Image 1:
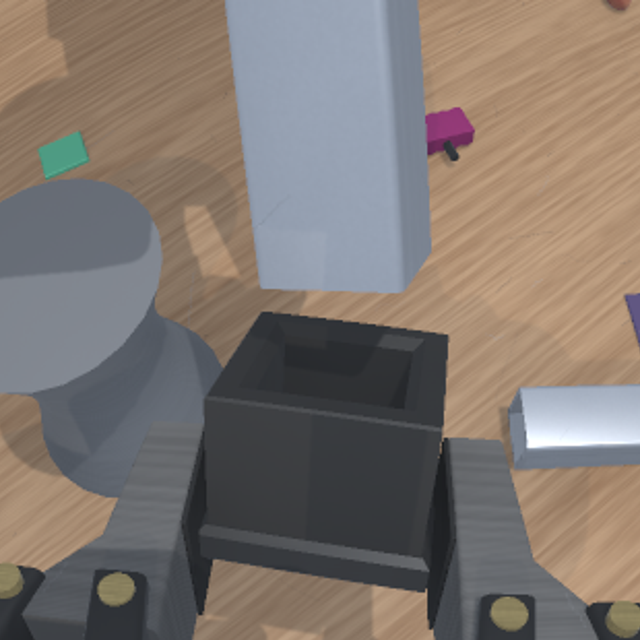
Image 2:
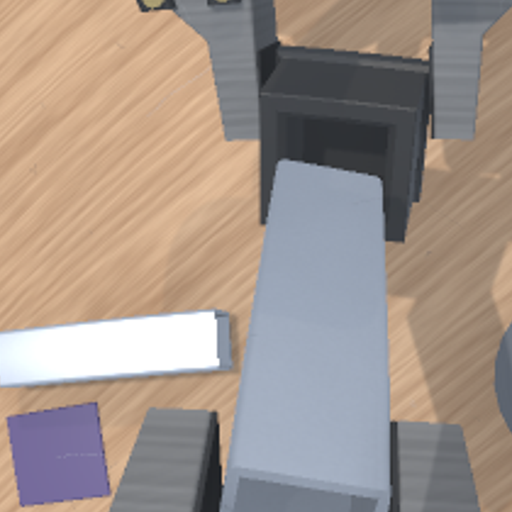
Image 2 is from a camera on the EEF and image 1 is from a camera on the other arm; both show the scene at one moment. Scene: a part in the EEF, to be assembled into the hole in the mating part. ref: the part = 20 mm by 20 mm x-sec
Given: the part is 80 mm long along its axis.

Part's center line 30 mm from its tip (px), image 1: (331, 53)
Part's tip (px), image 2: (321, 212)
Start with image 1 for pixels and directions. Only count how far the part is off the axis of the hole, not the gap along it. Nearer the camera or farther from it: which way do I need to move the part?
Nearer the camera.
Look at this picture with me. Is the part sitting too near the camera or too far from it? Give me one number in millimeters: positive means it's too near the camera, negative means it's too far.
-2.7 mm
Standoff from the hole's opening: 13.5 mm
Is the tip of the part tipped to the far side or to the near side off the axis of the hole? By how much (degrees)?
Near side, 1°
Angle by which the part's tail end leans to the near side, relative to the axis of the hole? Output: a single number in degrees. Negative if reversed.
-1
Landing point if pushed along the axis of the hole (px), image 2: (333, 181)
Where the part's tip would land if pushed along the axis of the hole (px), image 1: (343, 353)
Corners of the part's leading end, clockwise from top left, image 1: (256, 289), (306, 246), (433, 249), (403, 293)
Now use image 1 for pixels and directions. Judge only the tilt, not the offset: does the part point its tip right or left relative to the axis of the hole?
Right
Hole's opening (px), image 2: (334, 169)
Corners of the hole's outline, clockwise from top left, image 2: (285, 119), (387, 130), (380, 219), (284, 207)
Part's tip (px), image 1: (349, 267)
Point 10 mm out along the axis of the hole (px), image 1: (344, 296)
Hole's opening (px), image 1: (339, 360)
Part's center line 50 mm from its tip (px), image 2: (309, 377)
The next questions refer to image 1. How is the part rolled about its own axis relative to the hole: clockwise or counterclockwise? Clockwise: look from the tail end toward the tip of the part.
Clockwise
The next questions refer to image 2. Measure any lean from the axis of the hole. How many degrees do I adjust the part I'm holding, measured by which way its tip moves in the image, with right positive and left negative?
8°
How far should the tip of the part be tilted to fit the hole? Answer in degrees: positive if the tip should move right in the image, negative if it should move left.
+8°
